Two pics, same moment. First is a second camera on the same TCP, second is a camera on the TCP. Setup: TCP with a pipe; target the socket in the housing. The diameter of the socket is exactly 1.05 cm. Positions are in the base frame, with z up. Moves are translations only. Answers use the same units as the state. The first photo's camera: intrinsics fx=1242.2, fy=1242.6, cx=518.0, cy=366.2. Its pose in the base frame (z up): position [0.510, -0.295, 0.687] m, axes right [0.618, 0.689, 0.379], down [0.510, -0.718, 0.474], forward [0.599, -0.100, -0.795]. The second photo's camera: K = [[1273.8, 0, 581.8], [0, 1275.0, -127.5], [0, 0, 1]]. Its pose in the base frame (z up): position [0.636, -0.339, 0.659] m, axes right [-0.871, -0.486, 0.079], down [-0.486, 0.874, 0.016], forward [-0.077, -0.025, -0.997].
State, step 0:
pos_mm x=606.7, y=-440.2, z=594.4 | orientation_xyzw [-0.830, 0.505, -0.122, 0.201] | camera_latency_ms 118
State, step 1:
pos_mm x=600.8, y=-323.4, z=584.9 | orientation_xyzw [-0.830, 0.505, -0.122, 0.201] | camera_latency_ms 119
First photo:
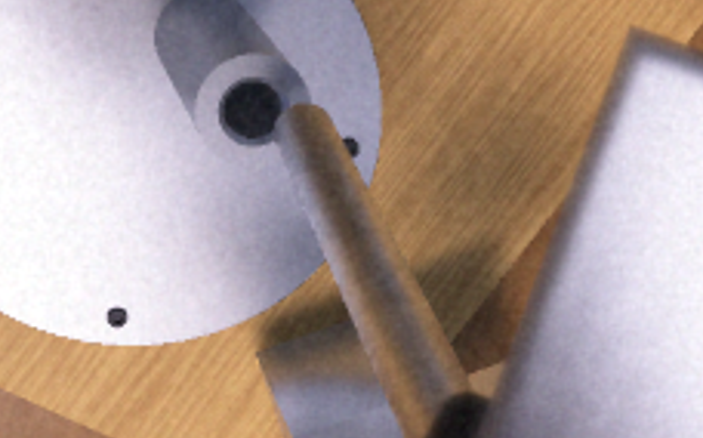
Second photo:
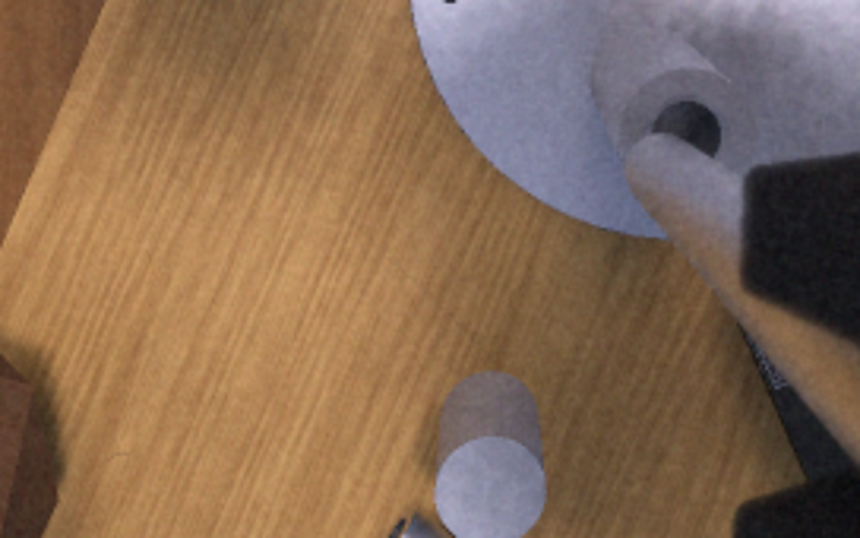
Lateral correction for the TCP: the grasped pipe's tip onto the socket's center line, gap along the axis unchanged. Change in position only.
x=-4.0, y=-4.2, z=0.0

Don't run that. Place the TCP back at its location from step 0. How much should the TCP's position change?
x=5.9, y=-116.8, z=9.5
